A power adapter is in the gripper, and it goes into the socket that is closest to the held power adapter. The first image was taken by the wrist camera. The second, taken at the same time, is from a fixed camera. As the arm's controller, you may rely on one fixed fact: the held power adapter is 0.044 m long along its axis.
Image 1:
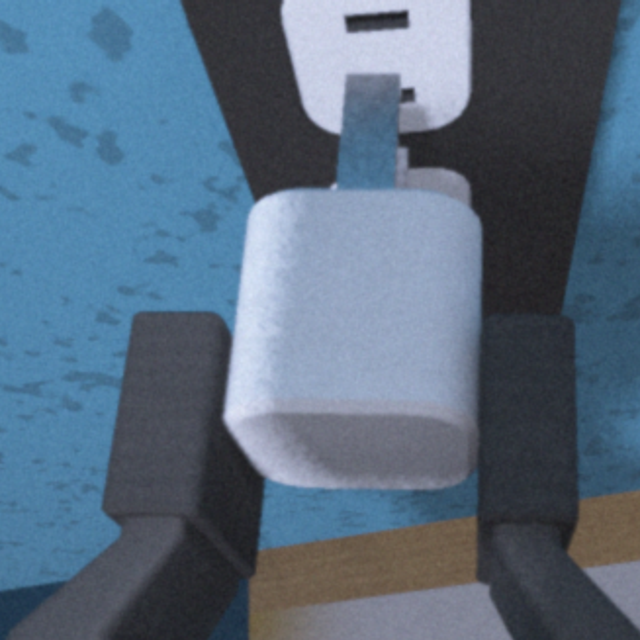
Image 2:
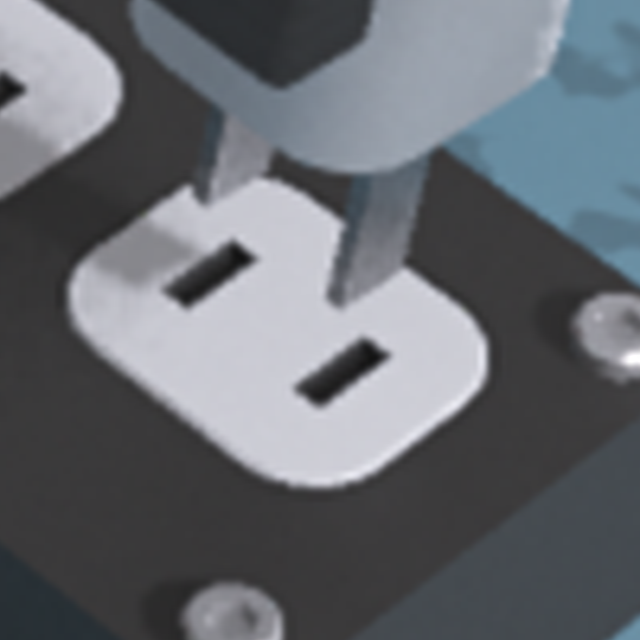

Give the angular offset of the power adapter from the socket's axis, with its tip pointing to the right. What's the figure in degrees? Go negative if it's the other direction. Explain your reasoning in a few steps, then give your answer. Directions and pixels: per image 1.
Tip at (379, 114)
30 mm back along its center line: (364, 332)
If it were straight, that would be at (391, 335)
The difference has a component of 26.7 px to the left
At about 9.03 px/mm, that's 26.7 / 9.03 = 3.0 mm
Its back end leans asin(3.0 / 30) = 6° that way, so its tip points to the right
Answer: 6
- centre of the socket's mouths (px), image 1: (382, 61)
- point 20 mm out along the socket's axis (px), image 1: (390, 197)
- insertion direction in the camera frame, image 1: [-0.07, -0.94, 0.32]
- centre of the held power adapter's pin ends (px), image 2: (294, 239)
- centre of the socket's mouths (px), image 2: (275, 322)
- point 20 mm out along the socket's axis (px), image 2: (298, 124)
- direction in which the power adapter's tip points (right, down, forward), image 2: [-0.09, 0.76, 0.64]
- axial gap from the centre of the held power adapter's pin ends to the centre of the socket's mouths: 8.2 mm
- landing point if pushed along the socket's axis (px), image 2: (284, 319)
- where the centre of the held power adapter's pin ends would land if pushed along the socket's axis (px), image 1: (375, 60)
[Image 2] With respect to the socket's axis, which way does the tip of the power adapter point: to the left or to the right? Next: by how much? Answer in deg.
left, 5 degrees
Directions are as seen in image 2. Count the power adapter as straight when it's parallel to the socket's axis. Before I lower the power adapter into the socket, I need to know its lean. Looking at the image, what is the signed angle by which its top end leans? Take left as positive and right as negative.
-5°
